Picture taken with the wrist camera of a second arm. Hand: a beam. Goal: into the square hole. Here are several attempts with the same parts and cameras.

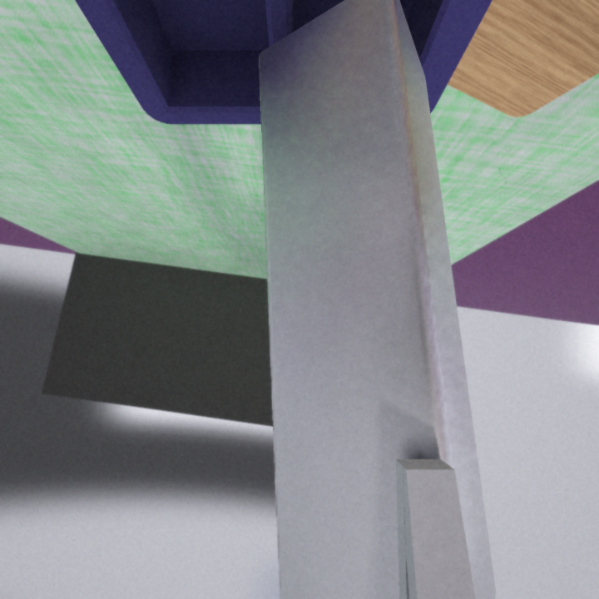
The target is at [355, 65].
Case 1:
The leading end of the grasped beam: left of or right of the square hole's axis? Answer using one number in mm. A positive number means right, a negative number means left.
-2
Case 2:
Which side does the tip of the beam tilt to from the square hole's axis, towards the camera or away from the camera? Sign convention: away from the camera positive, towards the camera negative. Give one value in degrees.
0
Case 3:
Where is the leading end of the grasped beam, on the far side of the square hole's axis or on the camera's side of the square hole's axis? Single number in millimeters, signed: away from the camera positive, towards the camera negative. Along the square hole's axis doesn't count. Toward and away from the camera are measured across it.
-5

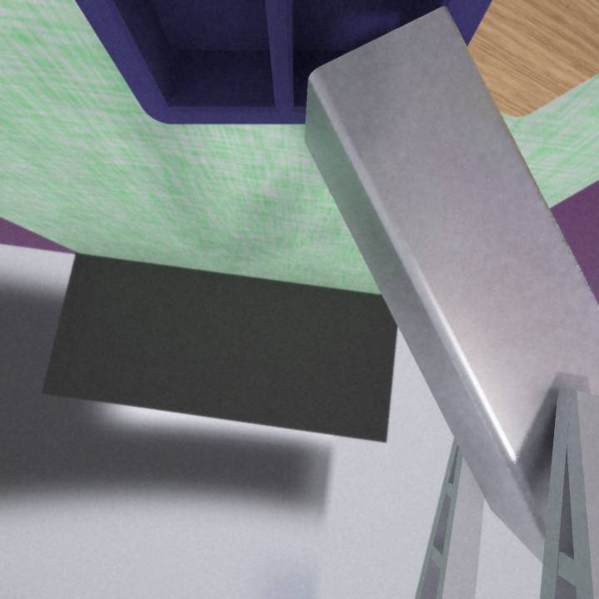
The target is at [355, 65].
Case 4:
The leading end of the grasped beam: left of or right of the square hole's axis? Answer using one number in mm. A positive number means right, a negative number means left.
2
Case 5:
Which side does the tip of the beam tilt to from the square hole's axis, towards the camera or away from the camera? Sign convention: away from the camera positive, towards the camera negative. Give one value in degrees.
-15
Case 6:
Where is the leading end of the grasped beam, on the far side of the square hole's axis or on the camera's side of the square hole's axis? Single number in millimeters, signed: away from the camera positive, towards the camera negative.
-4

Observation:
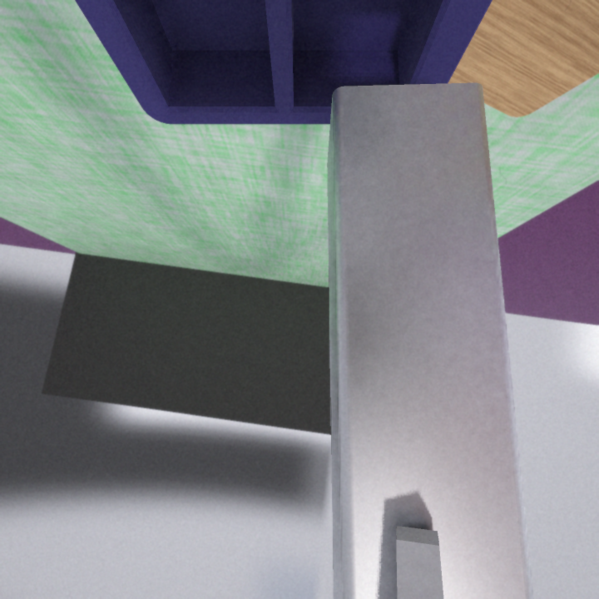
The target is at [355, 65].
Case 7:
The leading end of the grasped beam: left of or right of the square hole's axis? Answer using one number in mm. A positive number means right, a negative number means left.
8
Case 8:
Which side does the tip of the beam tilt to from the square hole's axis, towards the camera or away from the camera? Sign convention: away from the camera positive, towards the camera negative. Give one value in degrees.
0
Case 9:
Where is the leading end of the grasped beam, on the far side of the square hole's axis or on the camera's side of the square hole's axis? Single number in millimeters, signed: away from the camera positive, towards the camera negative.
2

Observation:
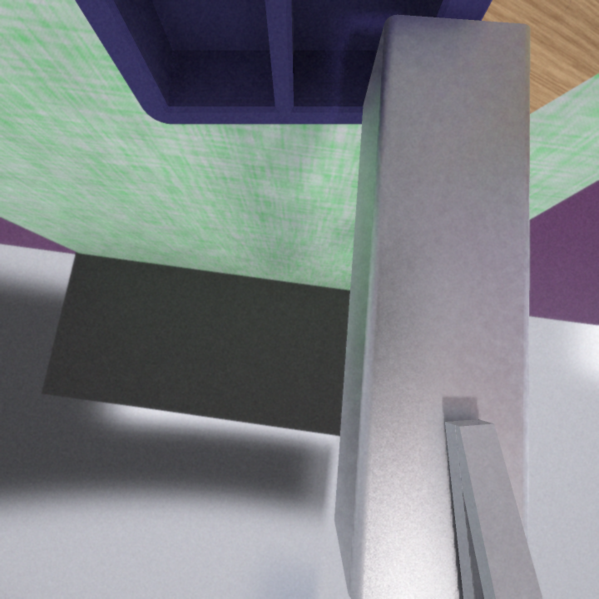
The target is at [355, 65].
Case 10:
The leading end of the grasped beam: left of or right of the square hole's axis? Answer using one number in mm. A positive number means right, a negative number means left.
18
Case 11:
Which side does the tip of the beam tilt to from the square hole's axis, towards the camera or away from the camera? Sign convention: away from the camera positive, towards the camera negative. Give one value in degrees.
-1

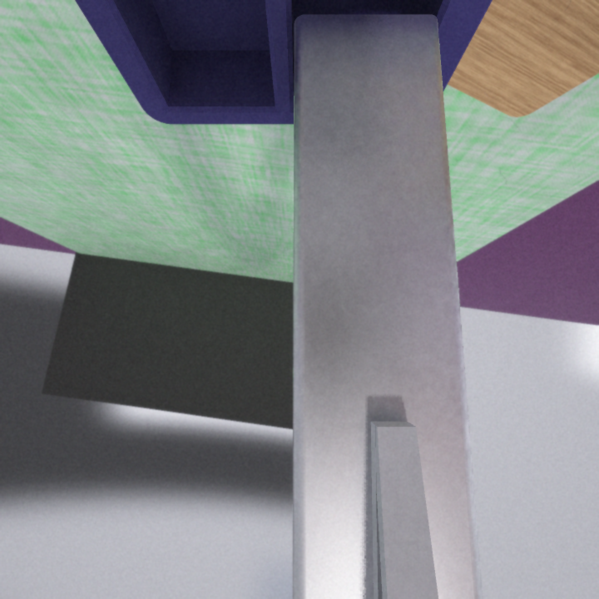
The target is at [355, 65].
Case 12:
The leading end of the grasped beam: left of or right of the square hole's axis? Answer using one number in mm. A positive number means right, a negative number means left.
0
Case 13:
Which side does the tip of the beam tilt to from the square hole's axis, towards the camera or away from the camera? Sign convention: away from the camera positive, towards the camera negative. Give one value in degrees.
0
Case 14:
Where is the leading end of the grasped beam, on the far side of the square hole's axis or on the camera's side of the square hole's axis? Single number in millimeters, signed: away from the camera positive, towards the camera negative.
0

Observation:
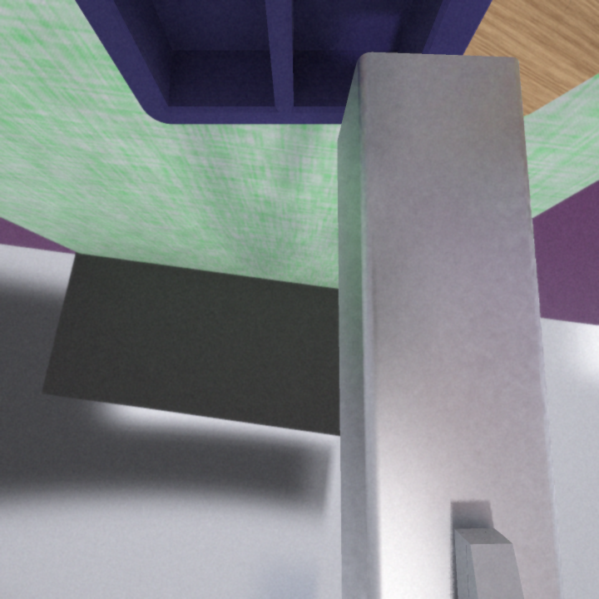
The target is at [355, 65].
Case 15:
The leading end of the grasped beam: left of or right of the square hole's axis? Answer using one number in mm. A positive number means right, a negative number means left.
12
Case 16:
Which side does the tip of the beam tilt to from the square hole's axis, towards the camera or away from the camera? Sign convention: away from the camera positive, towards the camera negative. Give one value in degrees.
-2
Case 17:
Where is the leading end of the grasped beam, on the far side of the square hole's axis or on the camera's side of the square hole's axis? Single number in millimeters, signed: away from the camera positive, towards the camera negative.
-3

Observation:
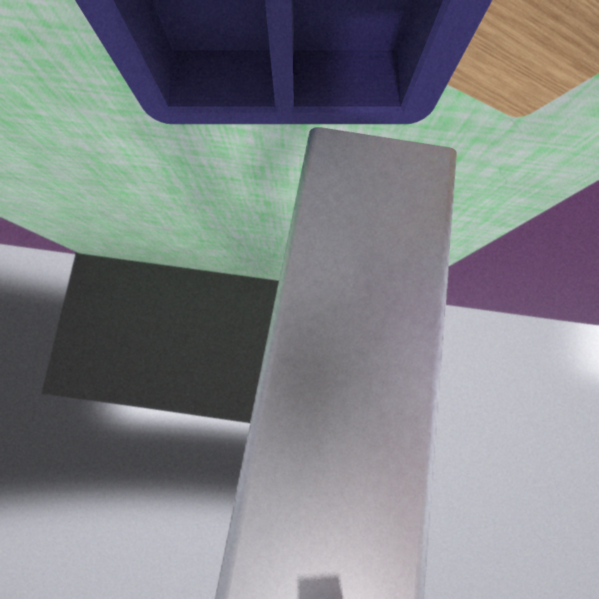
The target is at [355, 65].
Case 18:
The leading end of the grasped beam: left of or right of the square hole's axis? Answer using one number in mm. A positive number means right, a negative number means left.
2
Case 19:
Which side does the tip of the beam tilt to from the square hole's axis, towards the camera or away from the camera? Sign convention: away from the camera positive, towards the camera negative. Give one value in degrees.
7
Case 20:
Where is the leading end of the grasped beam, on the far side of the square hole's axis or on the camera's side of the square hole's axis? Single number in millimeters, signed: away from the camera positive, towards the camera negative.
2

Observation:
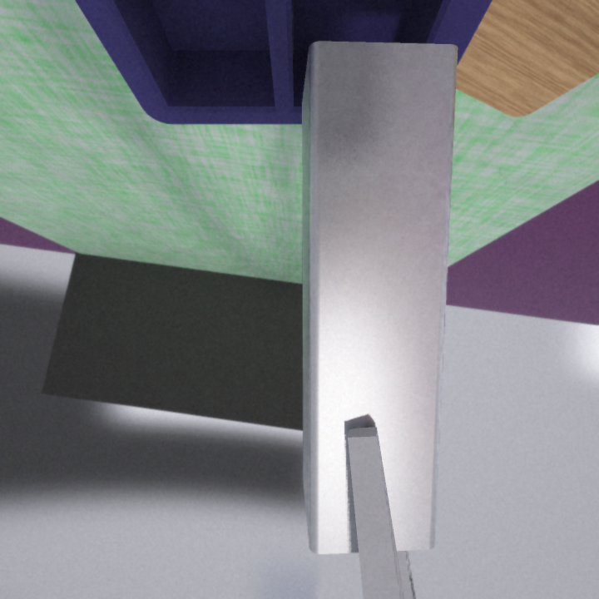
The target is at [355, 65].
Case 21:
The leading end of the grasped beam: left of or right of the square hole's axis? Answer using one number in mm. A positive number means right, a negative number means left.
3
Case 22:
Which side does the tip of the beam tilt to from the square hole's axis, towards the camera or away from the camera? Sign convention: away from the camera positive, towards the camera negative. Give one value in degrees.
-16
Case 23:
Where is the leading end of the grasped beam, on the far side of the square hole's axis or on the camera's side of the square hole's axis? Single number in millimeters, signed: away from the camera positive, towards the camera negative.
-2
